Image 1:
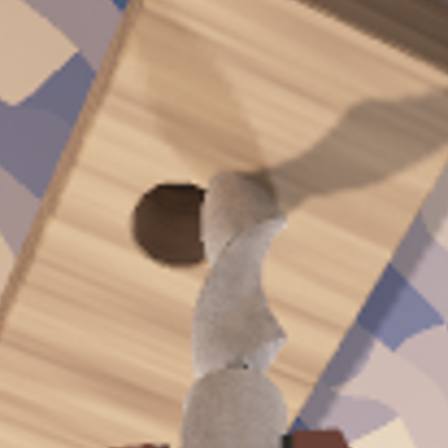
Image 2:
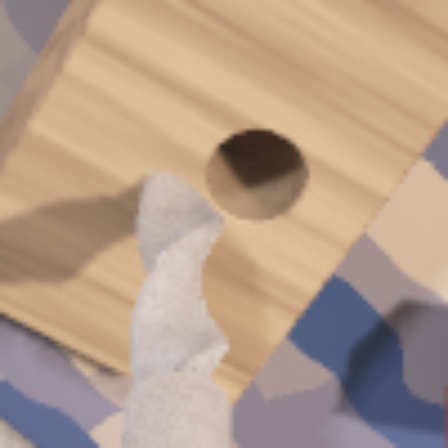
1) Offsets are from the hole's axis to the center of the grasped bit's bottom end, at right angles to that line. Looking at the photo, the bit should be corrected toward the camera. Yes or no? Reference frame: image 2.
Yes
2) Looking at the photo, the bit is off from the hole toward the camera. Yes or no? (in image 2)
No
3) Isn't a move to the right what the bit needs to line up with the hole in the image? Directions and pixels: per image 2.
Yes
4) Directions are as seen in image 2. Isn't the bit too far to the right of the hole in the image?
No
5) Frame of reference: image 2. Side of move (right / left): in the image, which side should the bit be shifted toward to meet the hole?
Right
